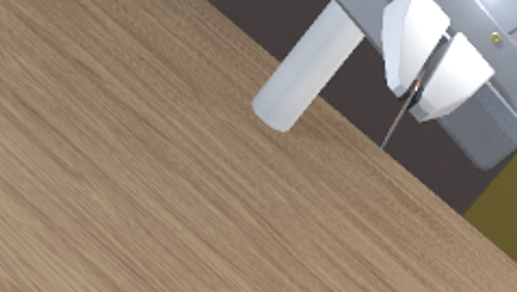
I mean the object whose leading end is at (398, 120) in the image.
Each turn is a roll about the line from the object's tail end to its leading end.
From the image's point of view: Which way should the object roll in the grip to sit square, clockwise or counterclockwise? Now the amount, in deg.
clockwise, 19°
